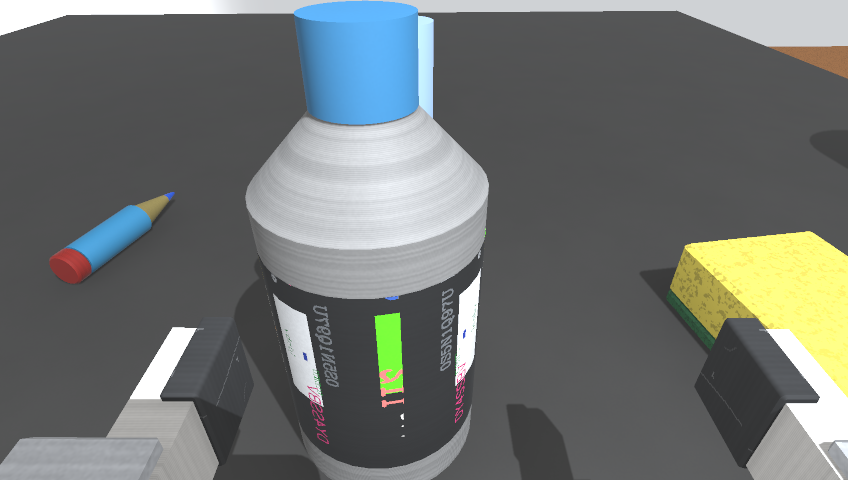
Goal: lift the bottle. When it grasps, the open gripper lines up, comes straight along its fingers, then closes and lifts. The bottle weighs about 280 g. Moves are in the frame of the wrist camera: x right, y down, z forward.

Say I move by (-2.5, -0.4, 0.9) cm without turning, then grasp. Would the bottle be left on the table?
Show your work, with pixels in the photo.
Open fingertips: (153, 323) and (576, 324)
Their height above the table: 8.5 cm
Way in: clear.
Between the pads: nothing. They close 0.7 cm short of it.
Answer: Yes.
